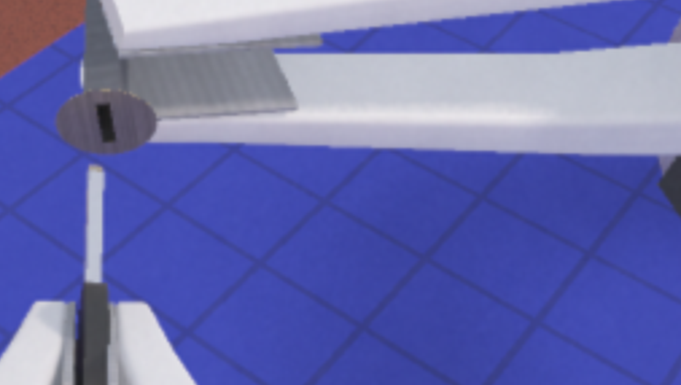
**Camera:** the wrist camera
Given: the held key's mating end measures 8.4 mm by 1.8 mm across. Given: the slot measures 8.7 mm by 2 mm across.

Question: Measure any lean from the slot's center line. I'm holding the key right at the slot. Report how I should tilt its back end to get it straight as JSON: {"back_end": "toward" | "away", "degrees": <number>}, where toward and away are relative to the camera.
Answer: {"back_end": "toward", "degrees": 2}
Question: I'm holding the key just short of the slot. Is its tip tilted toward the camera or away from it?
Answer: Toward the camera.
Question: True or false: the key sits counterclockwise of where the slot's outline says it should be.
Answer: False.
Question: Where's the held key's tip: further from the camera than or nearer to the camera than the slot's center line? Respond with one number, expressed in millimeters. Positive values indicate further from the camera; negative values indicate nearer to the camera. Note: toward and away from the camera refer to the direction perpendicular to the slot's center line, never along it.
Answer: 1.4
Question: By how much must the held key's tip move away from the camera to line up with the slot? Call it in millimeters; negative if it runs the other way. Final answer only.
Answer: -1.4
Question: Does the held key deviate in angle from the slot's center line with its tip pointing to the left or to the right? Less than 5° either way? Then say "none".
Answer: none
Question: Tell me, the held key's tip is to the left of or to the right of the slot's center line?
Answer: left
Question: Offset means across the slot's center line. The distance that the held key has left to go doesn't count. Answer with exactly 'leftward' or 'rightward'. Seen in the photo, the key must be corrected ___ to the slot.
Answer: rightward
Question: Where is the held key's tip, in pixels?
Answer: [94, 171]
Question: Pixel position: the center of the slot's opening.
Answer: [106, 122]
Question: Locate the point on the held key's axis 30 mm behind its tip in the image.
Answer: [89, 373]
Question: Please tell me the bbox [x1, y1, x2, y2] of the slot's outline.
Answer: [95, 102, 116, 142]
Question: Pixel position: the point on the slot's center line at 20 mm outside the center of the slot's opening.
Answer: [104, 241]
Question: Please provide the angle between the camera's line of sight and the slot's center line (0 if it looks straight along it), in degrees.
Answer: 50°
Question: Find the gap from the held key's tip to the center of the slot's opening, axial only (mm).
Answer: 7.5 mm
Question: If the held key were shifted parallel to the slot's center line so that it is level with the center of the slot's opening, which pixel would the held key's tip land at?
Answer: [95, 129]
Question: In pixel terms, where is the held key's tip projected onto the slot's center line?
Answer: [105, 165]
